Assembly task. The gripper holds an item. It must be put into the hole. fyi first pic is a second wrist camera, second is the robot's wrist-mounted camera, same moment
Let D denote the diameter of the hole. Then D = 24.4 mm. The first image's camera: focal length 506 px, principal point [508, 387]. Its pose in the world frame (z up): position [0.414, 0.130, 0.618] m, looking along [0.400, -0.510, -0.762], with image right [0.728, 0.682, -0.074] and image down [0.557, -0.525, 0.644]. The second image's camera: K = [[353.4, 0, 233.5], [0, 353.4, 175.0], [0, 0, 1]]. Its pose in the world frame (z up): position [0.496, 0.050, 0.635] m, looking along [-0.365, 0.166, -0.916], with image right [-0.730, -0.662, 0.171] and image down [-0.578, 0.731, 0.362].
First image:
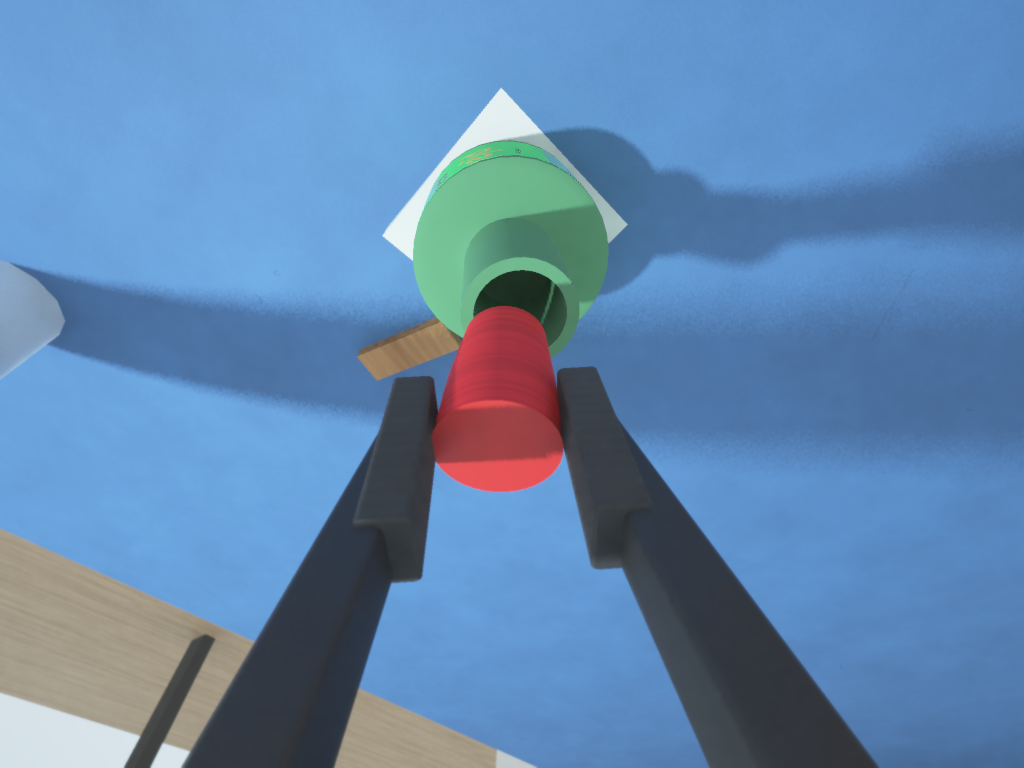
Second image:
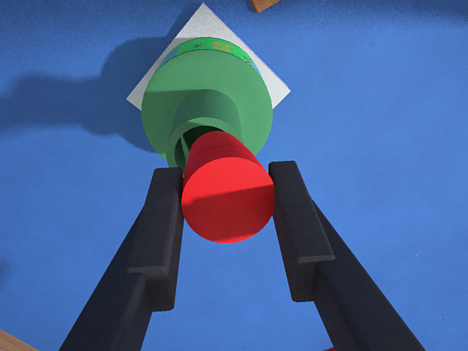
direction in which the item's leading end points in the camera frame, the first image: [0.04, -0.64, 0.77]
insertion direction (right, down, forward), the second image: [-0.05, -0.49, 0.87]
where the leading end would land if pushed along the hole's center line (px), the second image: [216, 148]
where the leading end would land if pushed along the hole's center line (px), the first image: [503, 326]
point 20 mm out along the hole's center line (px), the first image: [526, 352]
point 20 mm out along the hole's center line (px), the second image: [204, 181]
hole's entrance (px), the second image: [205, 155]
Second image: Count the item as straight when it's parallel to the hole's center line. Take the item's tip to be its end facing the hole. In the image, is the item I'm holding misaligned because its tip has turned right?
No
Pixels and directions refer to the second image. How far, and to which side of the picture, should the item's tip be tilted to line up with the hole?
5° to the right
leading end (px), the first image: [505, 341]
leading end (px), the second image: [216, 158]
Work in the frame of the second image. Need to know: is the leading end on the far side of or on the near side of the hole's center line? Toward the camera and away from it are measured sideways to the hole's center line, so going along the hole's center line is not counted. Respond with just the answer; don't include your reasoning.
near side
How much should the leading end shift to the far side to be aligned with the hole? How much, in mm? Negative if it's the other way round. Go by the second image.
3.2
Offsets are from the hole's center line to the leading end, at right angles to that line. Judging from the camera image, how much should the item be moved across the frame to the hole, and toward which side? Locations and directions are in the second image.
4.1 mm toward the left
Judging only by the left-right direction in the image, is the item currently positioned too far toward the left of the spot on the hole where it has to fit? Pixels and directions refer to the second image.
No
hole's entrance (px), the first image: [520, 315]
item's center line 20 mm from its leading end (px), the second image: [222, 178]
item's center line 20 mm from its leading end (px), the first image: [501, 394]
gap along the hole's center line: 8.7 mm
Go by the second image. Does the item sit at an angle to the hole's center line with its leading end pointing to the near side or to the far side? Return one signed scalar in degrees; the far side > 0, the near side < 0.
8
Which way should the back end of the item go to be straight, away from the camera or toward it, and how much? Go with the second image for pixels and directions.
Away from the camera, 8 degrees.
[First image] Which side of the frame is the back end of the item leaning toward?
Left
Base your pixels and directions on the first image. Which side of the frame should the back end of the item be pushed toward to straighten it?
Right
